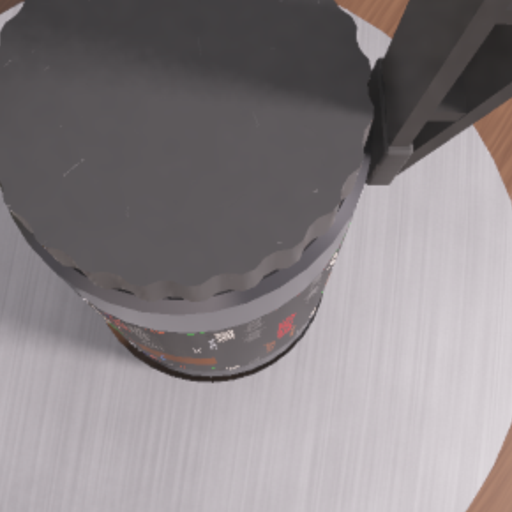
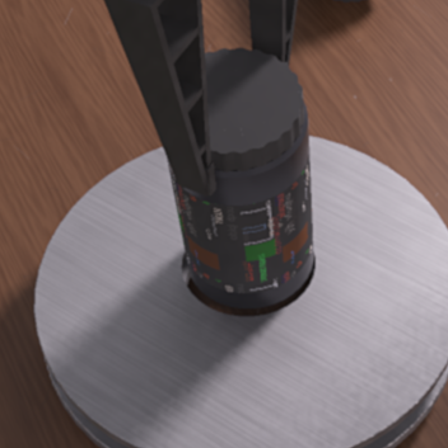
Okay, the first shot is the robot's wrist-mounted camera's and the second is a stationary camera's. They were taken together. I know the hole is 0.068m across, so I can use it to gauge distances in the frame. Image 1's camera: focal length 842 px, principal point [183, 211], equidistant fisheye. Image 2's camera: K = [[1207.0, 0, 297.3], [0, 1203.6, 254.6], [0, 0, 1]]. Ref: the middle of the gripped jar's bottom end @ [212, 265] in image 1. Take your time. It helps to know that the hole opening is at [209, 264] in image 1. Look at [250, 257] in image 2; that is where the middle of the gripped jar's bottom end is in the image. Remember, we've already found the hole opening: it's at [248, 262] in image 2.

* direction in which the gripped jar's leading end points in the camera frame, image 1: [0.08, 0.28, 0.96]
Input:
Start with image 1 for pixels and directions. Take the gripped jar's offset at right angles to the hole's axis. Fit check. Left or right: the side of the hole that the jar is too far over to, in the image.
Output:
Right
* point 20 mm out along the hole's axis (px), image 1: [211, 247]
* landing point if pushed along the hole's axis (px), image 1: [212, 268]
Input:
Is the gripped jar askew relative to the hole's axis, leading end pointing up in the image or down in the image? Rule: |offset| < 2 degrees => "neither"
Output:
neither
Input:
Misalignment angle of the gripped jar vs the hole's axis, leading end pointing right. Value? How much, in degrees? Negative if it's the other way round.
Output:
5
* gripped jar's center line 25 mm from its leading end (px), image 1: [207, 243]
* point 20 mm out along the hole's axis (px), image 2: [247, 237]
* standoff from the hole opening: 3.8 mm
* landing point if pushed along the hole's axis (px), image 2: [251, 262]
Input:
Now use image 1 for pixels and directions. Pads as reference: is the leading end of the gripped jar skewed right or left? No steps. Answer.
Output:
right
